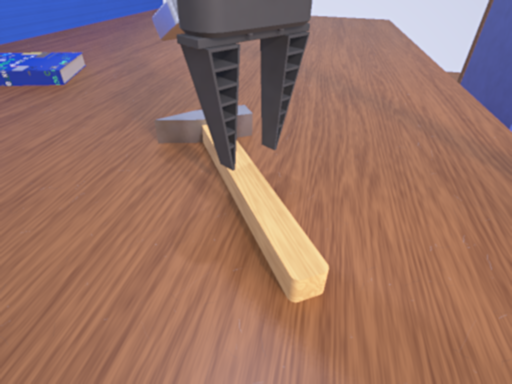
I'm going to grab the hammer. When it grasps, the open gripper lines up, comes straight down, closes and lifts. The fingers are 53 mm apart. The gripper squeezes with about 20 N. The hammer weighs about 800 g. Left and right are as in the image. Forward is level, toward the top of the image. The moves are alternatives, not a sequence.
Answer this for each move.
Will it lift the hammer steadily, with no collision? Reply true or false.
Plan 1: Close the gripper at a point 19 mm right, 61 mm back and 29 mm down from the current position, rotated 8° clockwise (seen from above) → false
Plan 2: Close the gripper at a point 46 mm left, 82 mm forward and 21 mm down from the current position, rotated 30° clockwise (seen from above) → true
